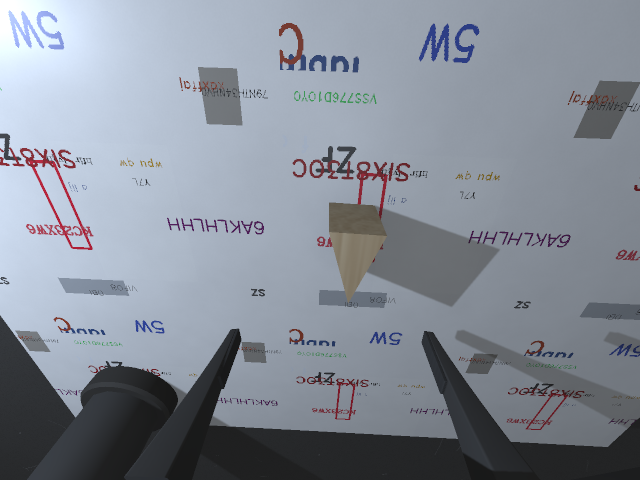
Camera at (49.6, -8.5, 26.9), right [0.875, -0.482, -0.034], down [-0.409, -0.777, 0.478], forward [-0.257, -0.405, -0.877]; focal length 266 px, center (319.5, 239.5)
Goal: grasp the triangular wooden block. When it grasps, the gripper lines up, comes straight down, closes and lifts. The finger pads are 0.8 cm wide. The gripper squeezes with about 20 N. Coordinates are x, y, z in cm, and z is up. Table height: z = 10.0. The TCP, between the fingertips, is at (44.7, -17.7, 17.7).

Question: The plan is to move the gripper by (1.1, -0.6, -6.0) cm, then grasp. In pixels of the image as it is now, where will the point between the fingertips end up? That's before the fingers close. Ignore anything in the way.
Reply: (348, 266)

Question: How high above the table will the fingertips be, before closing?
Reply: 1.7 cm

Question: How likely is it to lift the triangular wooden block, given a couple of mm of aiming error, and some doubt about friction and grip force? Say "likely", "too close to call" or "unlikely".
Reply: likely

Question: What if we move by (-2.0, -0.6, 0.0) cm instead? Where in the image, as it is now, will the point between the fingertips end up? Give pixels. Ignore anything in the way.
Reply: (301, 355)

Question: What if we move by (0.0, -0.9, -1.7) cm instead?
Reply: (337, 321)
